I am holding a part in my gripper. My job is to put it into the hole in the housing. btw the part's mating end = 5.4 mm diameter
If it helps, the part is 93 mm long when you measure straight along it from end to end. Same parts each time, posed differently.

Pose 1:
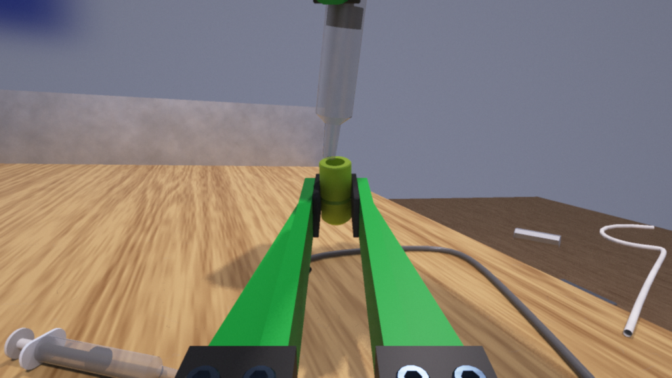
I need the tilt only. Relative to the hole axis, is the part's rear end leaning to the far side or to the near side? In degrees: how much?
Far side, 8 degrees
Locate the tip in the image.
[328, 157]
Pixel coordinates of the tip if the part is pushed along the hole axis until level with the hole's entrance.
[329, 166]

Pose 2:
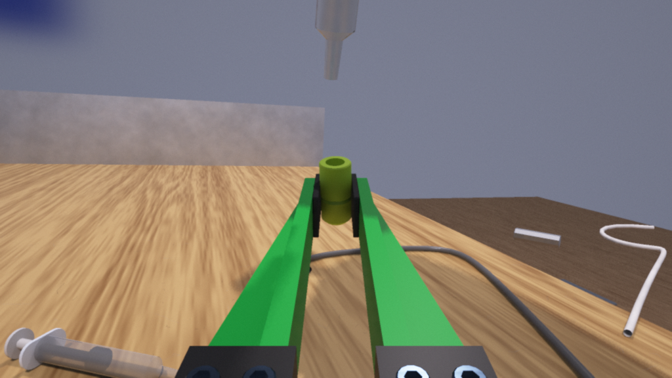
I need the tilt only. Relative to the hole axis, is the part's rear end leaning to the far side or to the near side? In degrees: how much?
Near side, 2 degrees
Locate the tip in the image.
[330, 78]
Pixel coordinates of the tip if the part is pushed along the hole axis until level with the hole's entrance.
[333, 164]

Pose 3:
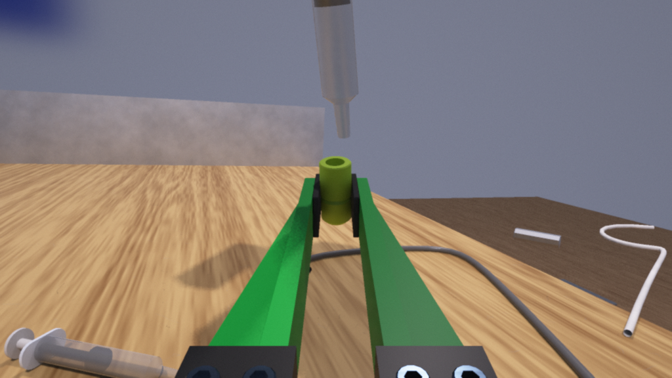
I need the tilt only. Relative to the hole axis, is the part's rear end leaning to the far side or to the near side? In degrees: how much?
Far side, 1 degree
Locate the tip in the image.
[344, 136]
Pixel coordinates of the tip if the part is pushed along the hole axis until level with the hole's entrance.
[344, 159]

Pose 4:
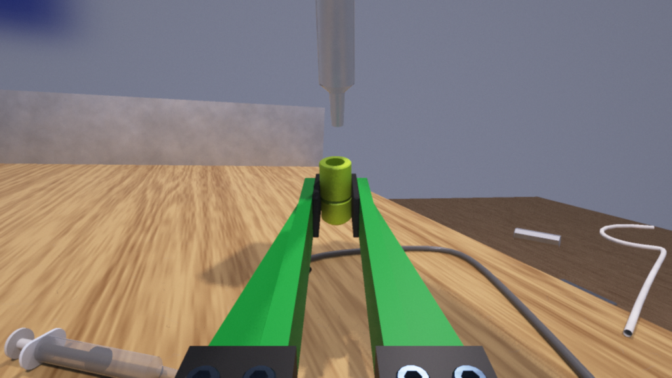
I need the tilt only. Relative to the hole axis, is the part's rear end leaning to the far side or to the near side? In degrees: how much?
0 degrees
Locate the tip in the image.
[337, 125]
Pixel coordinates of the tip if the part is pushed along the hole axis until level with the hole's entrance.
[338, 154]

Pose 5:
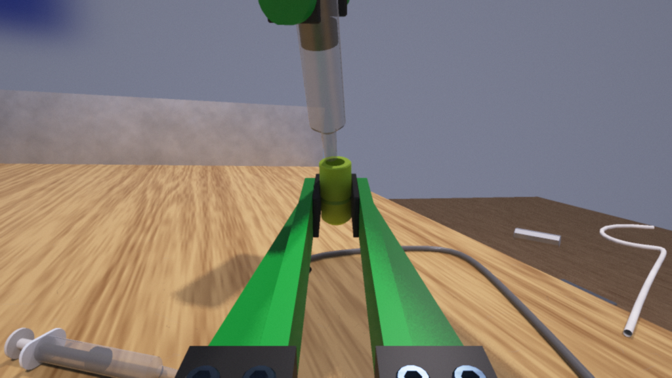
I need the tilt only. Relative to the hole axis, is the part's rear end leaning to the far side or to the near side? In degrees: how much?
Near side, 14 degrees
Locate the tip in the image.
[331, 157]
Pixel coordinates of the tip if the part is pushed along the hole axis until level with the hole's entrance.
[331, 159]
